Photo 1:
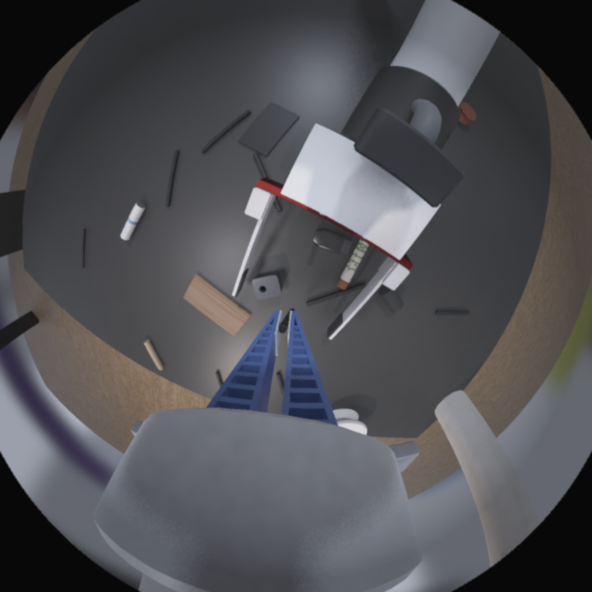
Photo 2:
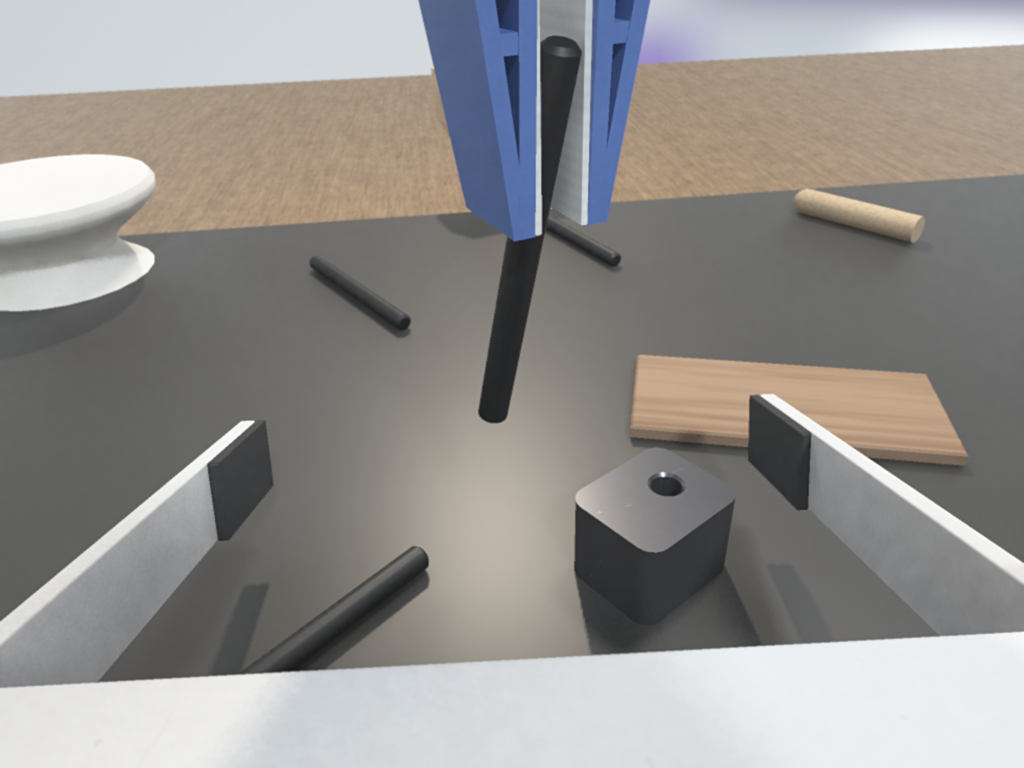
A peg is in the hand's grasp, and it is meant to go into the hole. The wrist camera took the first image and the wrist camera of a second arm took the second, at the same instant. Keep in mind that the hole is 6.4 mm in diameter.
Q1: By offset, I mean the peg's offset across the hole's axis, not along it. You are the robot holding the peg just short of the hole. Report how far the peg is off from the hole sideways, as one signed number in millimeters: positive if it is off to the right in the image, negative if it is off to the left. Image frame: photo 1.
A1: +34 mm
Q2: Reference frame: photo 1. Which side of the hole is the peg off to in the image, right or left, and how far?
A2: Right, 34 mm
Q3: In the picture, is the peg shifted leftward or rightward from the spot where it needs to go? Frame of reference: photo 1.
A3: It's shifted rightward.
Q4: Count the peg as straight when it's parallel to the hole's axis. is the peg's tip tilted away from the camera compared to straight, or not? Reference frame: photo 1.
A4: yes
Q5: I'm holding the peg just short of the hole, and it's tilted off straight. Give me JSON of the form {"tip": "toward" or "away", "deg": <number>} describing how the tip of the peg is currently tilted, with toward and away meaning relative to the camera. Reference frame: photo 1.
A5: {"tip": "away", "deg": 13}
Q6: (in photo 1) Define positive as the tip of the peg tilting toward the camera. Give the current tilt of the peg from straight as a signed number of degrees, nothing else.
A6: -13
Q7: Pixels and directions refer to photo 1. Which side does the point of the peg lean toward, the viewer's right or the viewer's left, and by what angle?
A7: The viewer's right, 8°
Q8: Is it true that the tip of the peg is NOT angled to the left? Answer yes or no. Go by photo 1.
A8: yes
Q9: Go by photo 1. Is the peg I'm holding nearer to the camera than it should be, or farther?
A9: It's farther than it should be.
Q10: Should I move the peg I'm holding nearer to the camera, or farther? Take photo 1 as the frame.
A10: I should move it nearer.
